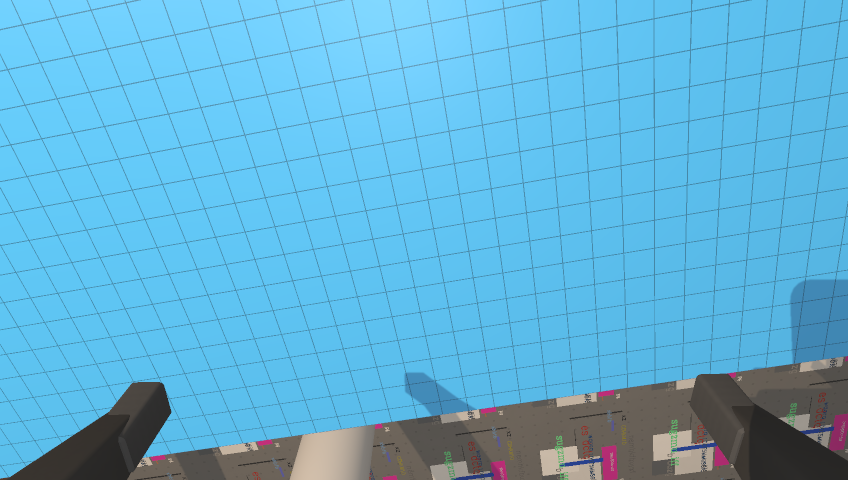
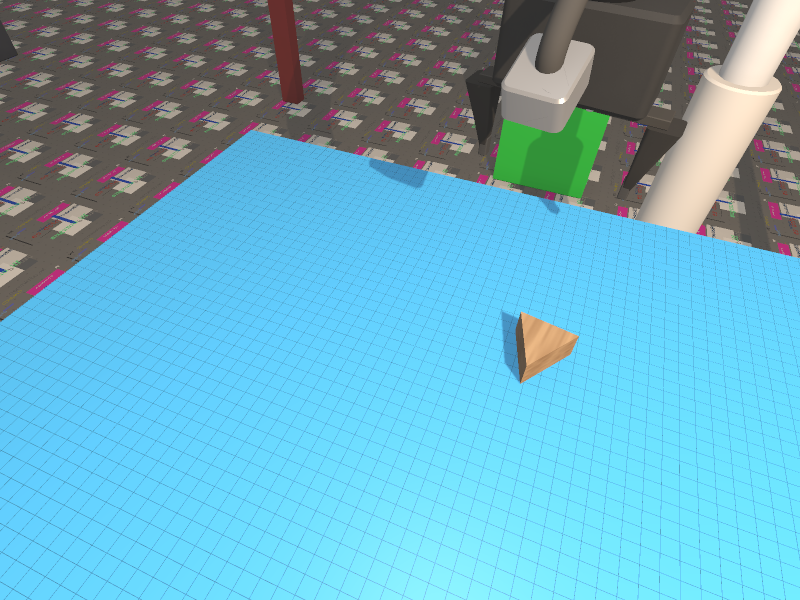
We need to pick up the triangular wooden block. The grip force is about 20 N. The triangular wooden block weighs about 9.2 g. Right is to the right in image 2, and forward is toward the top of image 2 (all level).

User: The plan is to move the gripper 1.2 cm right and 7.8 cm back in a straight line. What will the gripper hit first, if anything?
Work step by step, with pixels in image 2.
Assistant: Path of the gripper's tip: (549, 173) to (594, 240)
Height above the table: 6.0 cm to 6.0 cm
Nothing is in the way.
Answer: Nothing
